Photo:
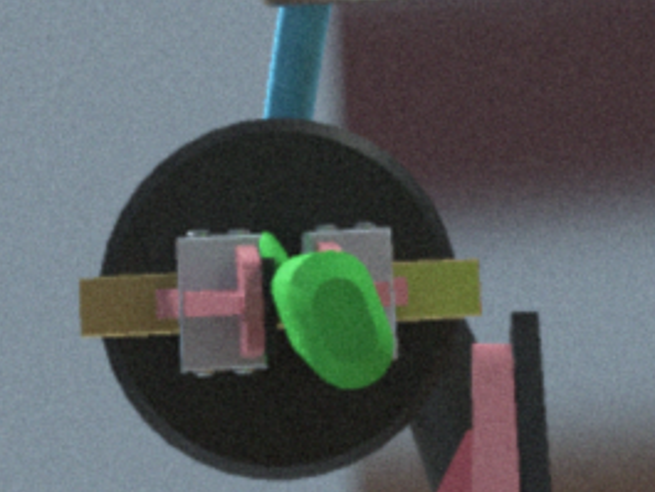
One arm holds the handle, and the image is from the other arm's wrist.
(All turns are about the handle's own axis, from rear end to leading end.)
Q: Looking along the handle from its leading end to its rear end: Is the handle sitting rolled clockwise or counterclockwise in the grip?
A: counterclockwise
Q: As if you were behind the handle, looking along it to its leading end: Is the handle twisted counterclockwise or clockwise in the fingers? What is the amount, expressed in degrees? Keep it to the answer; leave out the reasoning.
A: 19° clockwise
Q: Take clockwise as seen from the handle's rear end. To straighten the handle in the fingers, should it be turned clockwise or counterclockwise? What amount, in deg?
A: 19° counterclockwise
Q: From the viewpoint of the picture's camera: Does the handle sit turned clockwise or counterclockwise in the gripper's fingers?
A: counterclockwise
